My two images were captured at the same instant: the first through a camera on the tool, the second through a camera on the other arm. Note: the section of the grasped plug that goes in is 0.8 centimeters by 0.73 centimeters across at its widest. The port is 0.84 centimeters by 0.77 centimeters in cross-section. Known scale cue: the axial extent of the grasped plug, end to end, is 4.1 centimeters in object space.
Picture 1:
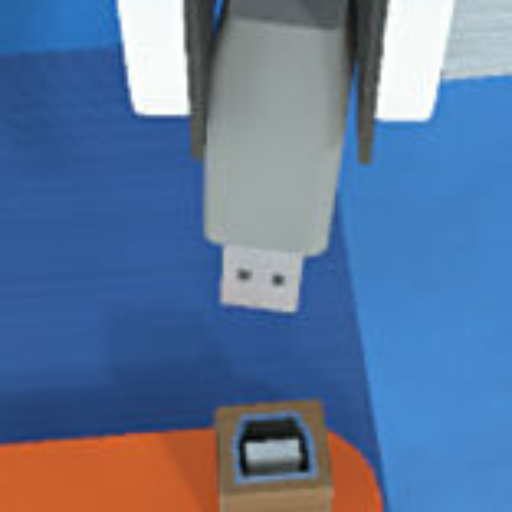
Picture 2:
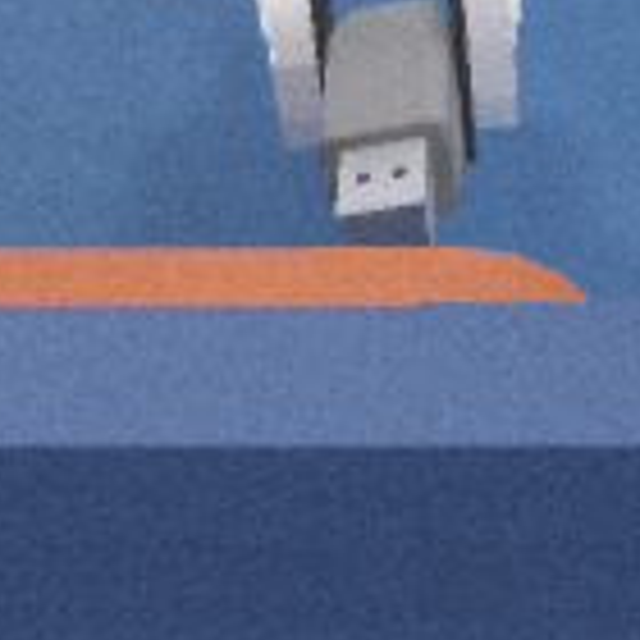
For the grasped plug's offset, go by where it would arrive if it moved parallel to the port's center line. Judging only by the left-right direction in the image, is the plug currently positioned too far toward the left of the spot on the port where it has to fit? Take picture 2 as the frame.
Yes

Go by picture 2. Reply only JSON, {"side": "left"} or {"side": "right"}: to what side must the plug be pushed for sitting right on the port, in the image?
{"side": "right"}

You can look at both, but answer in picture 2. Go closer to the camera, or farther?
Closer.

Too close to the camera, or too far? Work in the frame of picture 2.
Too far.

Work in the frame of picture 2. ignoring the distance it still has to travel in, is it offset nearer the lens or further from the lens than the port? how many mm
further from the lens, 6.3 mm

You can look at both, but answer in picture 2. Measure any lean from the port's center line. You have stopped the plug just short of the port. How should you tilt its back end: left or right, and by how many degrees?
Left, 3°

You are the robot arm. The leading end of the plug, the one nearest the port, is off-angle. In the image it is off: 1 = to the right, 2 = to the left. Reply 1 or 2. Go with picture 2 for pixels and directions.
2

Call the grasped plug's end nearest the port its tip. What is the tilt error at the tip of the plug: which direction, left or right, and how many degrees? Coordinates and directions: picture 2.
Left, 3°
